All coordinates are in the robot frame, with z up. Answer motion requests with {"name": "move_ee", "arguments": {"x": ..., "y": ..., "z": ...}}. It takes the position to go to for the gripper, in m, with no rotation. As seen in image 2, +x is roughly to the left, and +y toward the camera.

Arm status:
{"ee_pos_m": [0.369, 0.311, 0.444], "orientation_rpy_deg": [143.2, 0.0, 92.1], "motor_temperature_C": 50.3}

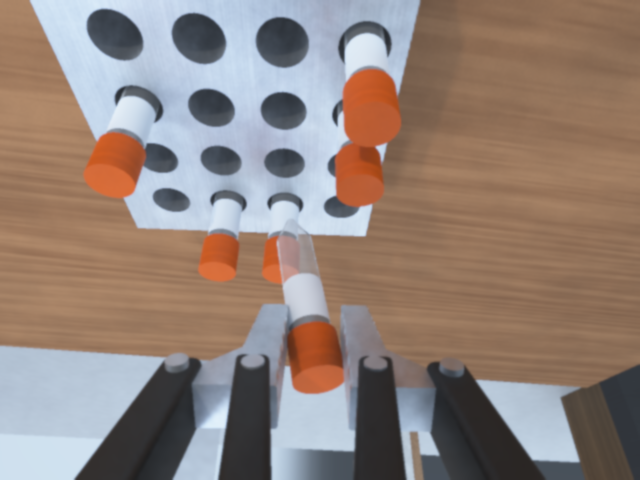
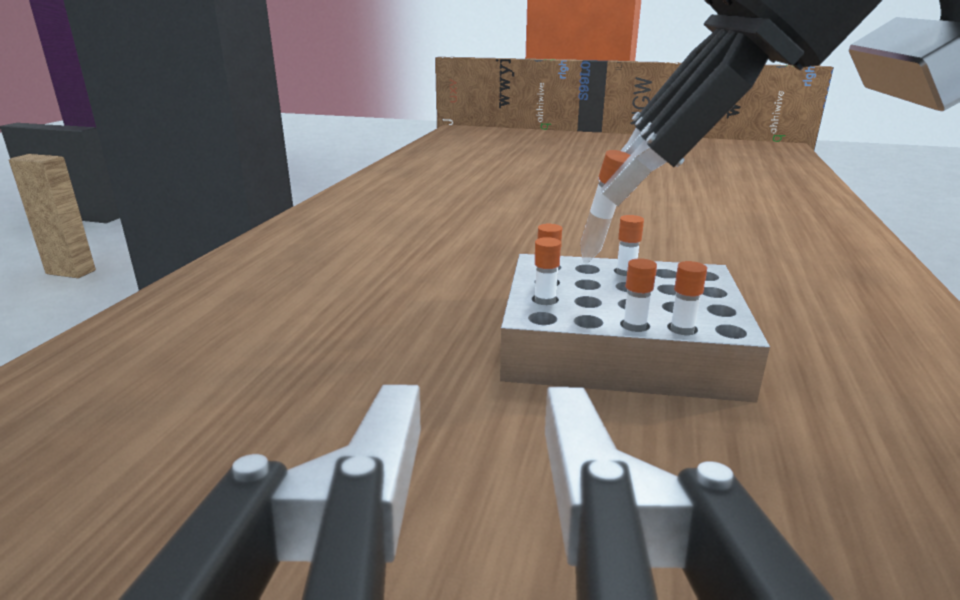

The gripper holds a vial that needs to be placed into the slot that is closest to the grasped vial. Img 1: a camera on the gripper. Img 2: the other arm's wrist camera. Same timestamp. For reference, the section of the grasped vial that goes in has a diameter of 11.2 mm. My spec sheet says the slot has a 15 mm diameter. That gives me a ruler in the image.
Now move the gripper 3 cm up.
{"name": "move_ee", "arguments": {"x": 0.369, "y": 0.311, "z": 0.474}}

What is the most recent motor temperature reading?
50.3 C
